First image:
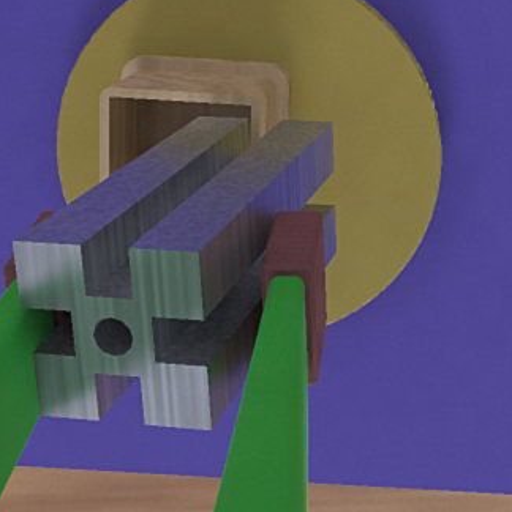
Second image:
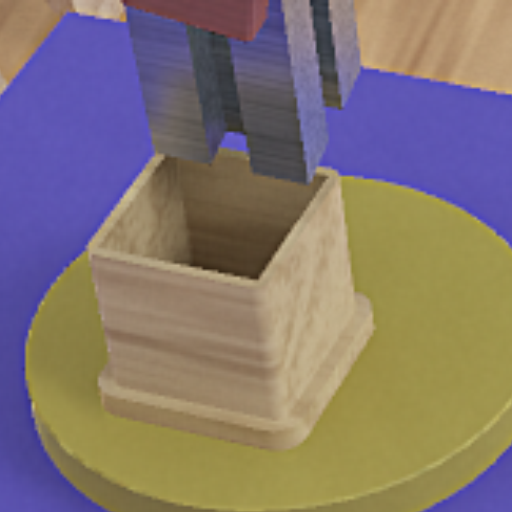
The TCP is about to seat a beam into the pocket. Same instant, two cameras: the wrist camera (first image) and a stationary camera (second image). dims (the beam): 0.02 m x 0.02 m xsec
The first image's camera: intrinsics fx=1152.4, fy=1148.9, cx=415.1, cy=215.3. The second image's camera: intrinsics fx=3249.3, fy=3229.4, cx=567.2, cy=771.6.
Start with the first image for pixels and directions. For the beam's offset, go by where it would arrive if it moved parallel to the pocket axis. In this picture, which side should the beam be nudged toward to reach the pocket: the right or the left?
It should be nudged toward the left.

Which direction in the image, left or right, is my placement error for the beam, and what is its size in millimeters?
Right, 14.1 mm

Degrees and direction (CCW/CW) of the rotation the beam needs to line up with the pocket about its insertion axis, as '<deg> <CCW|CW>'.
4 CW

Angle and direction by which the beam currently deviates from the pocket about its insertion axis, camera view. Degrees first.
4° counterclockwise

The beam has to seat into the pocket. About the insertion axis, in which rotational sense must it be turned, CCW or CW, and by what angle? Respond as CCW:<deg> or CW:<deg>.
CW:4

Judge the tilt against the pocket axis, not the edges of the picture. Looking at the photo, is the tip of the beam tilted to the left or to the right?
To the right.

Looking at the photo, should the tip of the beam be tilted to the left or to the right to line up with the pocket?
To the left.

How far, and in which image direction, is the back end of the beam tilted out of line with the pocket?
10° to the left

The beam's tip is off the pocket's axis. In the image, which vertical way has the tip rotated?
Up

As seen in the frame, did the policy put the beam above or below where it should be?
Below
